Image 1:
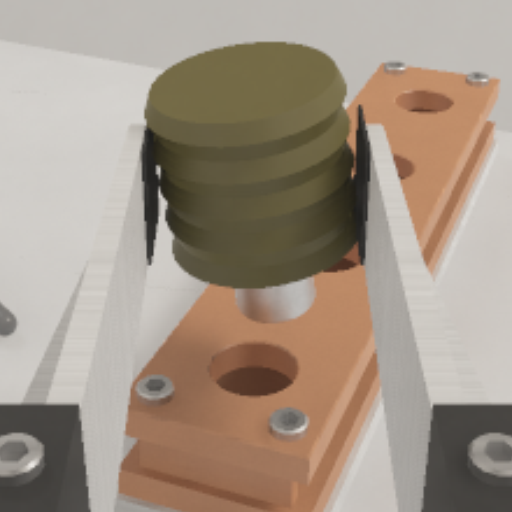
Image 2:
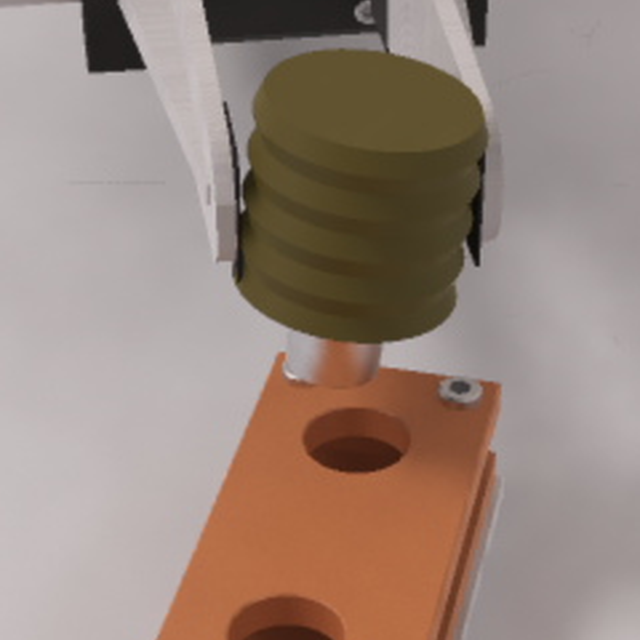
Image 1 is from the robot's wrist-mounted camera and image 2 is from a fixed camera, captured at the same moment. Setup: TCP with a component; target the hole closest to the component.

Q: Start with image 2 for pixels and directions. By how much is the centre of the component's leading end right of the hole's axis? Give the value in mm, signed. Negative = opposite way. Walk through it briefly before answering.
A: Tip at (331, 363), hole at (356, 438)
Gap along the axis ≈ 14.2 mm
Pushed straight in, it lands at (330, 441)
Its miss has a component of 25.6 px left
Scale that way ≈ 6.81 px/mm
Offset = 25.6 / 6.81 = 3.8 mm
=> -3.8
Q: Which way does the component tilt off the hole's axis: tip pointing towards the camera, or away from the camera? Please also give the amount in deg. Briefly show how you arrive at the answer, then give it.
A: If it were straight, the component would be seen about 53° from end-on
It's seen about 57° from end-on
Its top leans 57 - 53 = 4° away from the camera, so its tip points towards the camera
=> Towards, 4 degrees
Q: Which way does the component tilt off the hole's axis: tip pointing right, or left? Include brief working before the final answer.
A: Tip at (331, 363)
30 mm back along its center line: (361, 177)
If it were straight, that would be at (332, 181)
The difference has a component of 28.8 px right
At about 7.51 px/mm, that's 28.8 / 7.51 = 3.8 mm
Its top leans asin(3.8 / 30) = 7° that way, so its tip points left
=> Left
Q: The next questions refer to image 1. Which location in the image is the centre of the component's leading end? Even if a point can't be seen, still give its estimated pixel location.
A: (276, 300)
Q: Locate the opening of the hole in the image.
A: (254, 367)
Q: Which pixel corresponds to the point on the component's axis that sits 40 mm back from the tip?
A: (243, 89)
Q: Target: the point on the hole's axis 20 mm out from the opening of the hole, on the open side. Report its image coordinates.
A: (254, 271)
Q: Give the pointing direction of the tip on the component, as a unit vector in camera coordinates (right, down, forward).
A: [0.13, 0.86, 0.49]
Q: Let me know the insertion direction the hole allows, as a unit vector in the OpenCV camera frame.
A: [0.00, 0.88, 0.47]
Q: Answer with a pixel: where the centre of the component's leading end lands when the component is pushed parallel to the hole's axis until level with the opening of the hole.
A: (275, 367)
